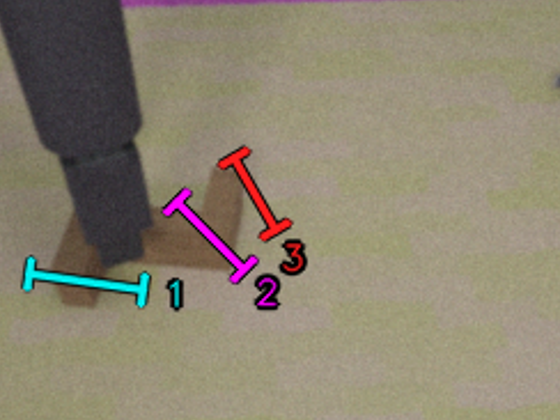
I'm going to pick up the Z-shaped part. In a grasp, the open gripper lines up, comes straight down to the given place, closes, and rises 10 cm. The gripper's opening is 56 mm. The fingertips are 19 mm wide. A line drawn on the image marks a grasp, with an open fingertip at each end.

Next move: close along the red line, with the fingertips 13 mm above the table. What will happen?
It slips out as the fingers close.
